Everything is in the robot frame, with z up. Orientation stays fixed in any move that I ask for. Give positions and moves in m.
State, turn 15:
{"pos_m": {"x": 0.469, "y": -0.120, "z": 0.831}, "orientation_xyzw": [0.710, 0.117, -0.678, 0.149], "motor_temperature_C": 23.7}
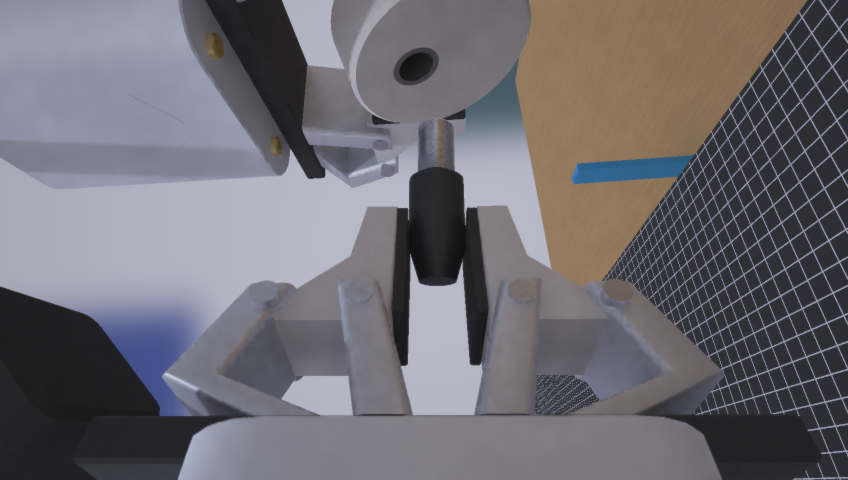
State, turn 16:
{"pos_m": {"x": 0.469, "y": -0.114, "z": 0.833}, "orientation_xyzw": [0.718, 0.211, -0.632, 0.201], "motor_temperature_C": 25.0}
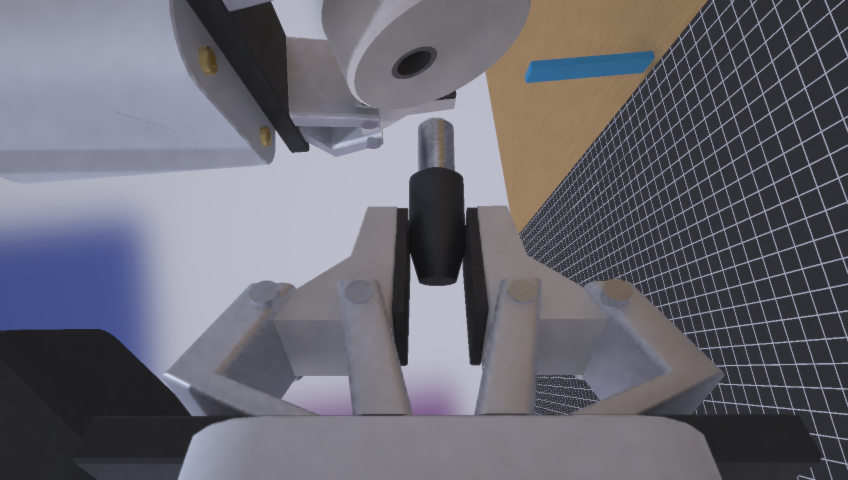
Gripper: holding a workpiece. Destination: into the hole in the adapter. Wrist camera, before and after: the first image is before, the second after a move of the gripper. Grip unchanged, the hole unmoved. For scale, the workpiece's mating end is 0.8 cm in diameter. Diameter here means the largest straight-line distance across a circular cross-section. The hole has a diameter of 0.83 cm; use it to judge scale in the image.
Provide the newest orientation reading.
[0.718, 0.211, -0.632, 0.201]
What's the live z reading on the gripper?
0.833 m
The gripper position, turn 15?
{"x": 0.469, "y": -0.120, "z": 0.831}
